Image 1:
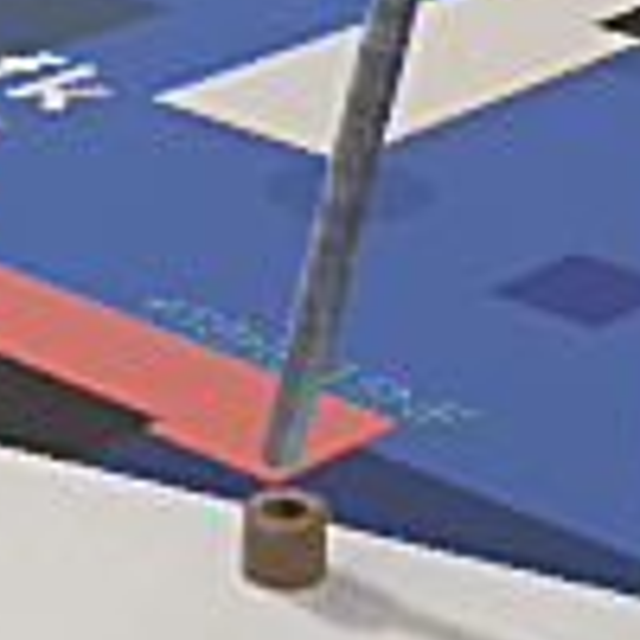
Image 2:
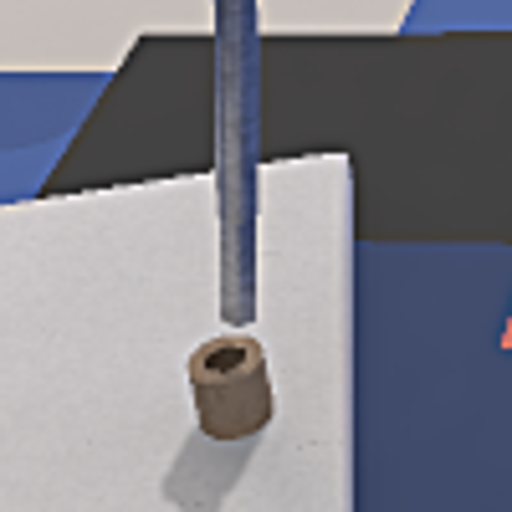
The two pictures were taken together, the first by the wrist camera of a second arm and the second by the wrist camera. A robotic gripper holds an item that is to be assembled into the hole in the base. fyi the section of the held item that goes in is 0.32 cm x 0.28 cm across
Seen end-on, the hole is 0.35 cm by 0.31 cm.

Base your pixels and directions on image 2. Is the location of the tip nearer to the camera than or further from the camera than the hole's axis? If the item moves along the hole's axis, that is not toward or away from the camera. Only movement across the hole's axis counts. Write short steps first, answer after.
Image 2: tip at (238, 315), hole at (225, 359)
Image 1: tip at (277, 462), hole at (285, 508)
Let g be the gap along the axis, d the offset away from image 2's camera, and s the offset to the right in image 2
s ≈ 1.7 mm
In image 2 it looks 2.8 mm out along the axis: 0.83 g + 0.56 d = 2.8
In image 1 it looks -0.7 mm across the axis (right is positive): -0.97 d + 0.23 s = -0.7
Solving: g = 2.6 mm, d = 1.1 mm
Answer: further

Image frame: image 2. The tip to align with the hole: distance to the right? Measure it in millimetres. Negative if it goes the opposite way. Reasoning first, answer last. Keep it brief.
Tip at (238, 315), hole at (225, 359)
Gap along the axis ≈ 2.6 mm
Pushed straight in, it lands at (245, 345)
Its miss has a component of 22.3 px to the right
Scale that way ≈ 12.98 px/mm
Offset = 22.3 / 12.98 = 1.7 mm
Answer: -1.7

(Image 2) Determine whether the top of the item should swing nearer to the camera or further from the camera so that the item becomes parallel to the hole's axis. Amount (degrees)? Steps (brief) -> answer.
If it were straight, the item would be seen about 57° from end-on
It's seen about 48° from end-on
Its top leans 57 - 48 = 9° nearer to the camera, so its tip points further from the camera
Answer: further, 9 deg

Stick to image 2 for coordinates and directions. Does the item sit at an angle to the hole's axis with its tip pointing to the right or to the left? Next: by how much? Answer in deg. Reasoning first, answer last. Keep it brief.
Tip at (238, 315)
20 mm back along its center line: (236, 102)
If it were straight, that would be at (190, 83)
The difference has a component of 41.2 px to the right
At about 13.27 px/mm, that's 41.2 / 13.27 = 3.1 mm
Its top leans asin(3.1 / 20) = 9° that way, so its tip points to the left
Answer: left, 9 deg

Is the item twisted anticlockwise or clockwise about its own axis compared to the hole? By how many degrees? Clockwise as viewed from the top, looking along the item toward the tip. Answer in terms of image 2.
Unclear from this view: probably between 10 deg clockwise and 23 deg anticlockwise. A closer look or another angle would help.

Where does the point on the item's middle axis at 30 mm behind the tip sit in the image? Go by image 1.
(381, 55)

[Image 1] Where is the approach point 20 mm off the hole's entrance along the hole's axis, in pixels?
(295, 243)

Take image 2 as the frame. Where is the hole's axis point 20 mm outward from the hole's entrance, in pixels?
(176, 127)

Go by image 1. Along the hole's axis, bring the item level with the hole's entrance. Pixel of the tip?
(276, 495)

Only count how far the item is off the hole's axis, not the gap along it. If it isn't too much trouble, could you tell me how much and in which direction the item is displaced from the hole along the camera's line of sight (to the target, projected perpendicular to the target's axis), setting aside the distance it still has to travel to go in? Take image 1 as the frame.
1.9 mm away from the camera
